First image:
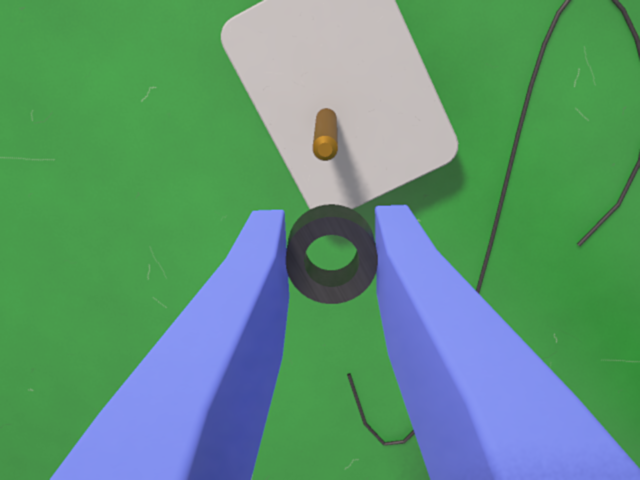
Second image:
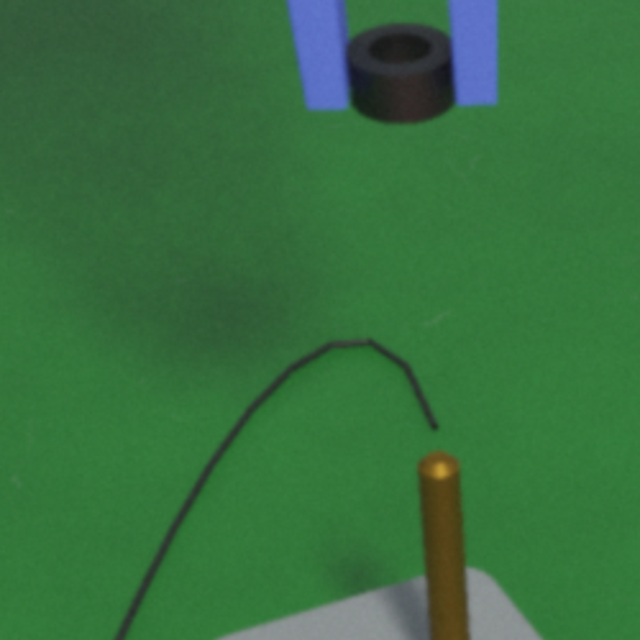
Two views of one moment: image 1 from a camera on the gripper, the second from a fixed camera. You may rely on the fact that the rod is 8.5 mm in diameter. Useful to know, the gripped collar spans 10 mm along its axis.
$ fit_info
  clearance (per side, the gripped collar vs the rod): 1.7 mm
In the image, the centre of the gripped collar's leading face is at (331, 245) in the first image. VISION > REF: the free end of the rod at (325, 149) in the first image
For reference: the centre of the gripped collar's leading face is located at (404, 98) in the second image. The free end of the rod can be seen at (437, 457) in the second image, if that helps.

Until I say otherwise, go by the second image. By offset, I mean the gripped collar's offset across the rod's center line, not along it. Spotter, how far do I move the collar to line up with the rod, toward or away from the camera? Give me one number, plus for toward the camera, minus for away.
+5 mm
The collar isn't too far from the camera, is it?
Yes, it is.
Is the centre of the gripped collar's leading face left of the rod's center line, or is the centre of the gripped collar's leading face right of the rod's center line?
left
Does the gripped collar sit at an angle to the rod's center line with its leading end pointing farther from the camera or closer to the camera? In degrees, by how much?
farther, 2 degrees
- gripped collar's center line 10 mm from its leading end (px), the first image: (331, 260)
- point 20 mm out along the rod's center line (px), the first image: (324, 164)
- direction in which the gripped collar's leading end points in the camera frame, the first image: [0.00, -0.31, 0.95]
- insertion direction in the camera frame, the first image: [0.02, -0.34, 0.94]
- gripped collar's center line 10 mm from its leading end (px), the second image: (400, 50)
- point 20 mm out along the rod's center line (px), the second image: (432, 373)
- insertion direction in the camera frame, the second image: [-0.04, 0.79, 0.61]
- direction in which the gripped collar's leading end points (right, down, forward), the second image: [-0.03, 0.78, 0.63]
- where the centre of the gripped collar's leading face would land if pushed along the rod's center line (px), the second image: (428, 443)
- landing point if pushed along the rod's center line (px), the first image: (331, 164)
